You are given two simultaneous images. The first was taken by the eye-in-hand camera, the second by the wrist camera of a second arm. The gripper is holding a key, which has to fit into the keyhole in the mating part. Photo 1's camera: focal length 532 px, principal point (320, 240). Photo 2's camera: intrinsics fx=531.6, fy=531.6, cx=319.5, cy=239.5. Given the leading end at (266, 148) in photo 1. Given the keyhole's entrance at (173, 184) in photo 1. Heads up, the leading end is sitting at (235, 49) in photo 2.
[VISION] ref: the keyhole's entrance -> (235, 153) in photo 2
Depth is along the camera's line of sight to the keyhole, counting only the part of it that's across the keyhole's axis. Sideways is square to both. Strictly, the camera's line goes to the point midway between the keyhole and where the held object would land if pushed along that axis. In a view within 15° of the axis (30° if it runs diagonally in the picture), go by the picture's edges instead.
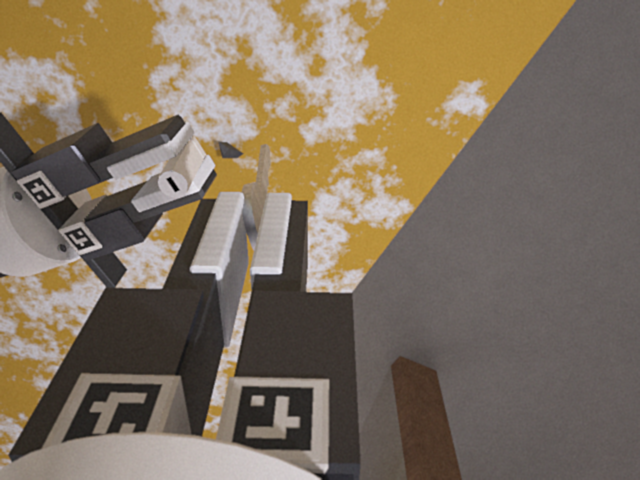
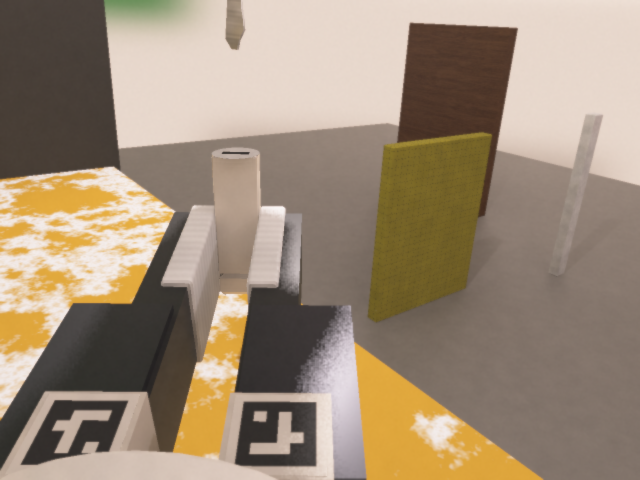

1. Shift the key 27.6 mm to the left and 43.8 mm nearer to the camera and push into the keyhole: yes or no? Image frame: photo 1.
No. That move goes the wrong way. Tilt the key's tail end 5° to the left and 4° nearer to the camera, pivoting on its leading end. Twist it 12° anticlockwise, as seen from its tail end. Move the key 27.6 mm to the left and 43.8 mm further from the camera. Then push it straight in.

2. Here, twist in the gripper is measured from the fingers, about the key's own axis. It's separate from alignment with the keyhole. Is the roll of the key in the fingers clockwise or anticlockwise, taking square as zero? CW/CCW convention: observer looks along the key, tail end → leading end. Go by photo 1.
anticlockwise

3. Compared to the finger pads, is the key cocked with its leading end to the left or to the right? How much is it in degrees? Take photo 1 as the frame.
2° left
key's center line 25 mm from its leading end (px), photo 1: (262, 185)
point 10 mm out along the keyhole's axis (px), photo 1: (166, 195)
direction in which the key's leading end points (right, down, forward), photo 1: [-0.02, -0.62, 0.78]
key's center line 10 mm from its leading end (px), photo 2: (236, 17)
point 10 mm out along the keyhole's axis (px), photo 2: (234, 115)
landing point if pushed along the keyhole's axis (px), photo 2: (238, 118)
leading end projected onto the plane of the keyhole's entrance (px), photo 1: (272, 125)
